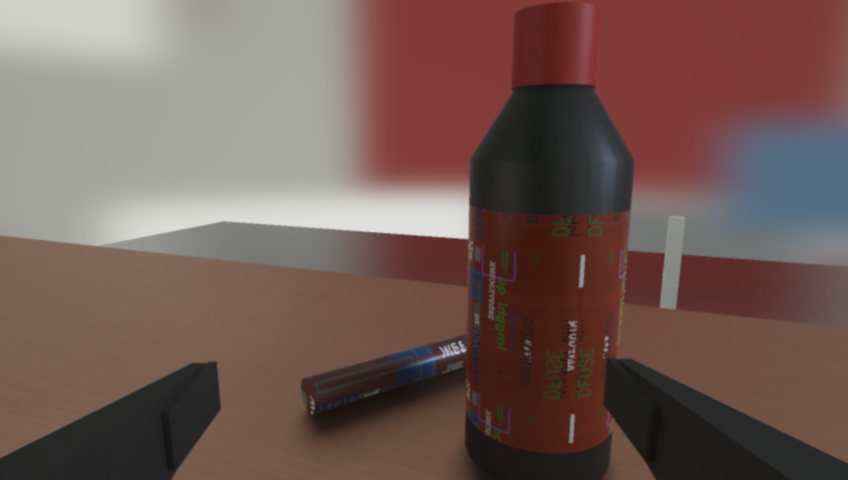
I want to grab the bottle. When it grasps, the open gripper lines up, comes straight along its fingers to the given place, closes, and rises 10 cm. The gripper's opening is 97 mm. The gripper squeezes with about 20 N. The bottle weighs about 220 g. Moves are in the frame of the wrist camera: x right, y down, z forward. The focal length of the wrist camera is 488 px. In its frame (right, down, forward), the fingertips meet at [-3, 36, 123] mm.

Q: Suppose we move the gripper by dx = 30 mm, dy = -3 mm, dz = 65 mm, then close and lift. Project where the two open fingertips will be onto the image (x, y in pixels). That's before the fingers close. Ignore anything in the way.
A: [369, 326] and [621, 324]

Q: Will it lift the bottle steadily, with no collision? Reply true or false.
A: true
